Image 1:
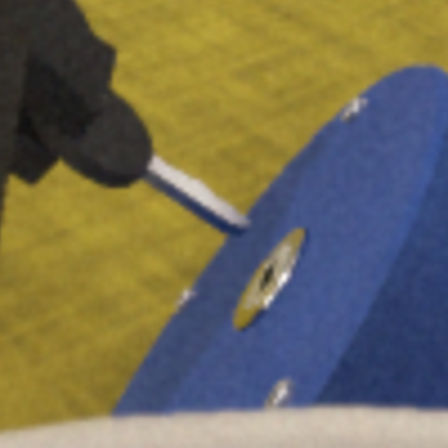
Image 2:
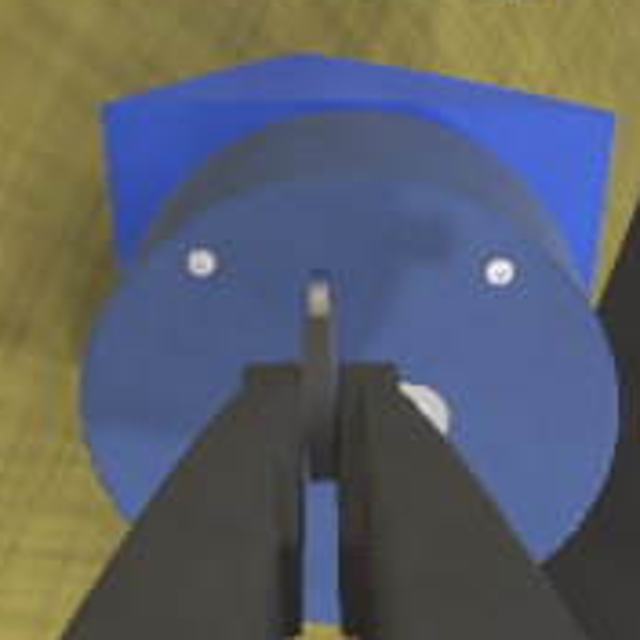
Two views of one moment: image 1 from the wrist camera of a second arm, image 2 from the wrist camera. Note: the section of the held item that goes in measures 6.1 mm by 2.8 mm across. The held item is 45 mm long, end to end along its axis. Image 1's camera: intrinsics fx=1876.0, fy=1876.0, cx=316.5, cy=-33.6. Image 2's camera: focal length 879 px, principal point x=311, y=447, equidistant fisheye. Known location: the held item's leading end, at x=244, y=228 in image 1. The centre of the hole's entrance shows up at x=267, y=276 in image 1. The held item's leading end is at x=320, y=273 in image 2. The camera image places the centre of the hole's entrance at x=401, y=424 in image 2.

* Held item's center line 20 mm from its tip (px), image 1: x=152, y=167
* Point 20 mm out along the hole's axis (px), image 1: x=164, y=204
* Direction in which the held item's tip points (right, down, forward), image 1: [0.77, 0.56, 0.29]
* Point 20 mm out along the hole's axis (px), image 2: x=402, y=490
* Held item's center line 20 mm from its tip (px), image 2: x=320, y=343
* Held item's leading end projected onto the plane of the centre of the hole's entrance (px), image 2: x=320, y=271
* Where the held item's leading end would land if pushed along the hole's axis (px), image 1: x=247, y=230
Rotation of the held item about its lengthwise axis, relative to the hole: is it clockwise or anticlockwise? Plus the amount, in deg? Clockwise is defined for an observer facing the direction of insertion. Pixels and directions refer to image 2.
Can't tell exactly from this view: probably between 21 degrees clockwise and 12 degrees anticlockwise. I'd look again from closer, or from another side.
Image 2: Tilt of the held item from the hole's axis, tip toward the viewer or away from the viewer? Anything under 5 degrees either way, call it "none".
Toward
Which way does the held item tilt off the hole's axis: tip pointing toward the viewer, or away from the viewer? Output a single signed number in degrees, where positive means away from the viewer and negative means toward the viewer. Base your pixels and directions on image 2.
-8
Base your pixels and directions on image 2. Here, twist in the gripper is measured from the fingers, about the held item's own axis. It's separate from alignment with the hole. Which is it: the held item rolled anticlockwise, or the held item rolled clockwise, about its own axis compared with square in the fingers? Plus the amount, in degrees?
Hard to tell from this view: somewhere between 17 degrees clockwise and 16 degrees anticlockwise. A closer look or another angle would help.
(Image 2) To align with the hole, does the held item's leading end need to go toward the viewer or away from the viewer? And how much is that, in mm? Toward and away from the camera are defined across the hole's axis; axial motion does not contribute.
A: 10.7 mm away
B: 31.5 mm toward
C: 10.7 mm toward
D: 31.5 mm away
D
